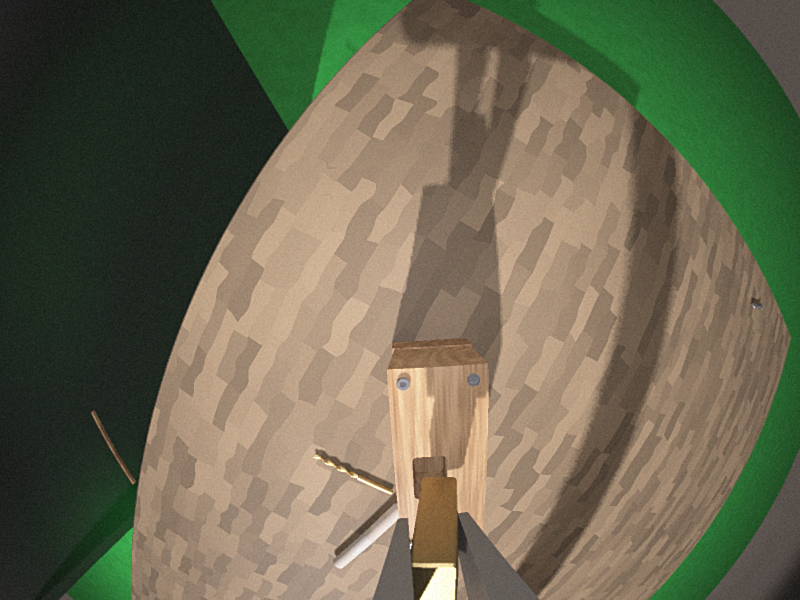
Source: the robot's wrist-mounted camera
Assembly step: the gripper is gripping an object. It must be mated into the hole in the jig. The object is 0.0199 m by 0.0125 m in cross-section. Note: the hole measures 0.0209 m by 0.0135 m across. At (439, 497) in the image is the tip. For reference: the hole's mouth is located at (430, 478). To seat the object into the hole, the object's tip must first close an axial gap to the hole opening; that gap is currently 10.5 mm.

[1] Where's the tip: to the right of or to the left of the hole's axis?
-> right
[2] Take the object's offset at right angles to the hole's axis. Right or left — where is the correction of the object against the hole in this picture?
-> Left
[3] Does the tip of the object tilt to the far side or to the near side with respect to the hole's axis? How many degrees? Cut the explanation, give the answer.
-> far side, 1 deg
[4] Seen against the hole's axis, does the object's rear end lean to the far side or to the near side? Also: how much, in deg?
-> near side, 1 deg
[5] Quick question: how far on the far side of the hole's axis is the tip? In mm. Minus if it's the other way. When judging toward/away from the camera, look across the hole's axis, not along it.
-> 2
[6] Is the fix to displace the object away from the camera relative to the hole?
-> No
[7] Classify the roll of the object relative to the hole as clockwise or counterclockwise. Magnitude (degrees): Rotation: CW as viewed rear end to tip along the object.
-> 0 deg
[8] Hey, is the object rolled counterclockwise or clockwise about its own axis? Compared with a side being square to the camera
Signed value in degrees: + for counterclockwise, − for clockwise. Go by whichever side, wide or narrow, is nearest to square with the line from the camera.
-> 3
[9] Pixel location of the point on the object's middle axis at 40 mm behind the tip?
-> (434, 577)
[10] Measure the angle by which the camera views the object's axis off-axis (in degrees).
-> 37 deg
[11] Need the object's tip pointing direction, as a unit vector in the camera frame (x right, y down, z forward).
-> [0.12, -0.03, 0.99]
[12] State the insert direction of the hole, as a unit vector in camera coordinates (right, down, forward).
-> [0.02, -0.04, 1.00]
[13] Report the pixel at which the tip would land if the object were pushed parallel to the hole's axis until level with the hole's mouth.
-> (437, 482)
